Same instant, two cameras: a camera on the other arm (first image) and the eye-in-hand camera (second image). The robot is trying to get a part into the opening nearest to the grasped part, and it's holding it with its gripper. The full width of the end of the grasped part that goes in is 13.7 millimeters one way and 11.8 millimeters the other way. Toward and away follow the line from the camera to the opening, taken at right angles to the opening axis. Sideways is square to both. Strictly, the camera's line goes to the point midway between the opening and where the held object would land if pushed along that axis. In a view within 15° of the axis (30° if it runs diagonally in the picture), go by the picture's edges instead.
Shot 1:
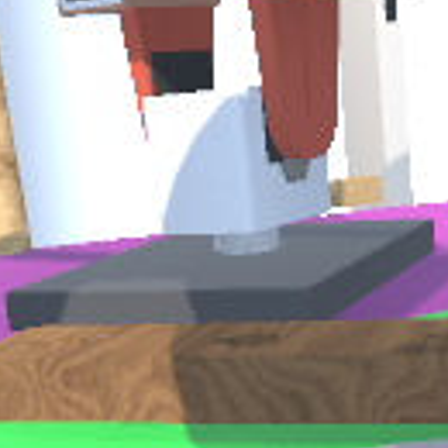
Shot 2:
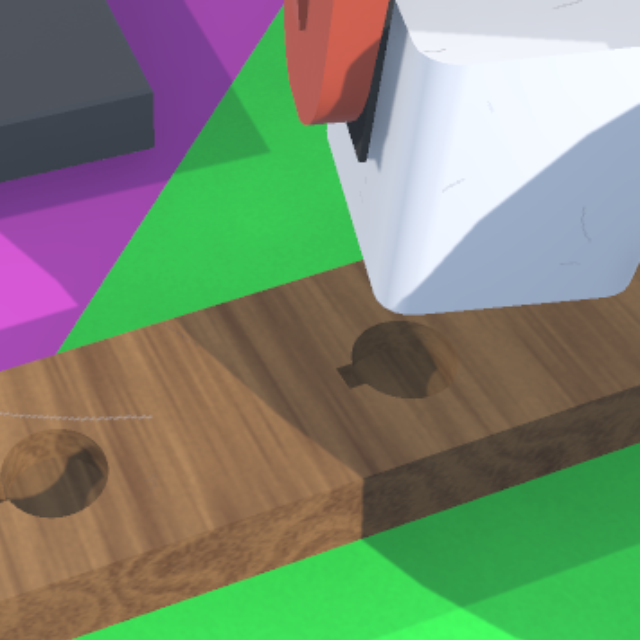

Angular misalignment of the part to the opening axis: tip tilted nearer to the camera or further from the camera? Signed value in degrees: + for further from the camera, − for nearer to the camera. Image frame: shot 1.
-1
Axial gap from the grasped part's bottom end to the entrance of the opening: 18 mm
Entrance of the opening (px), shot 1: (252, 339)
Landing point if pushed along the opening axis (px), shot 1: (259, 340)
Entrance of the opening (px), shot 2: (404, 358)
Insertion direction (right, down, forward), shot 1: [0.08, 0.98, 0.20]
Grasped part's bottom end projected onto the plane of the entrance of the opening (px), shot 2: (422, 359)
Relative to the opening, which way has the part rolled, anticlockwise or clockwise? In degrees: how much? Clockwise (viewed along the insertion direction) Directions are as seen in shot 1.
Clockwise, 17 deg
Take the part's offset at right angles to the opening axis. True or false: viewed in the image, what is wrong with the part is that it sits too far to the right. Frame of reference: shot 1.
True
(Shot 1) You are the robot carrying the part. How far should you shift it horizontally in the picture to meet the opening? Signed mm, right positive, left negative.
-1 mm
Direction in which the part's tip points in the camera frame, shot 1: [0.10, 0.98, 0.18]
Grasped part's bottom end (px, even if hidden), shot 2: (455, 239)
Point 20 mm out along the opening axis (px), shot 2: (438, 226)
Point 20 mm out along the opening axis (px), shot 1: (242, 240)
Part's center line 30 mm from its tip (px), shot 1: (234, 94)
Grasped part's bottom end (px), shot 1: (250, 249)
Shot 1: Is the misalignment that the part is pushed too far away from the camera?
No
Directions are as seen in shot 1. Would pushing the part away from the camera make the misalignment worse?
No
